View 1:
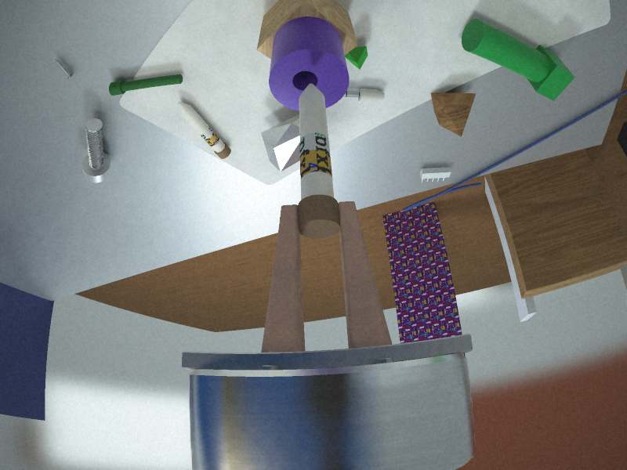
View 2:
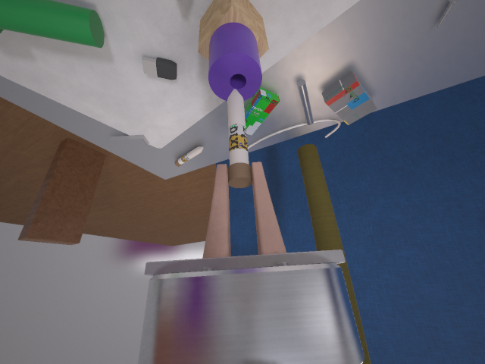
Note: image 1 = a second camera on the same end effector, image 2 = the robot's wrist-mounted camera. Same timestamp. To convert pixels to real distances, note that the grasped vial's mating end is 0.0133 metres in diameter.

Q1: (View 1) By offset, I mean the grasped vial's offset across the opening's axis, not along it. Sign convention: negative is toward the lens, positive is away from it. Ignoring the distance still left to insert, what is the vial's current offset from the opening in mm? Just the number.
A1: -2.3
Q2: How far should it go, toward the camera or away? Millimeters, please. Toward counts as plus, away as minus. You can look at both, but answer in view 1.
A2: -2.3 mm
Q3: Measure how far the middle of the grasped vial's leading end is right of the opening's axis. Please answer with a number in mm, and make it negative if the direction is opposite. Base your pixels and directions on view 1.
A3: 3.2
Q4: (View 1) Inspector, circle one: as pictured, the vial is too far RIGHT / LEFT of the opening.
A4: Right
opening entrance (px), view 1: [305, 81]
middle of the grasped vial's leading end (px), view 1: [311, 85]
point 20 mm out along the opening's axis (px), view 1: [305, 103]
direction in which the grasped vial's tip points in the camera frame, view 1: [-0.06, -0.90, 0.44]
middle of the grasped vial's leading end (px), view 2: [234, 90]
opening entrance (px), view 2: [238, 81]
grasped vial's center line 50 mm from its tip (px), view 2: [237, 137]
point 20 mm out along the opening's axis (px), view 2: [239, 98]
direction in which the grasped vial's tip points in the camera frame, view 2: [-0.06, -0.90, 0.44]
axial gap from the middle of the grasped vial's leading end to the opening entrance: 8.0 mm
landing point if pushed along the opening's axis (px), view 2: [234, 84]
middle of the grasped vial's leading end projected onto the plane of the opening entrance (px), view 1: [310, 77]
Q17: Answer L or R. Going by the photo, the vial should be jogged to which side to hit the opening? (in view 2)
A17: R
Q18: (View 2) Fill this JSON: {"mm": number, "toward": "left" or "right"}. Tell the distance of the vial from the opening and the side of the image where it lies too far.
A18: {"mm": 3.3, "toward": "left"}
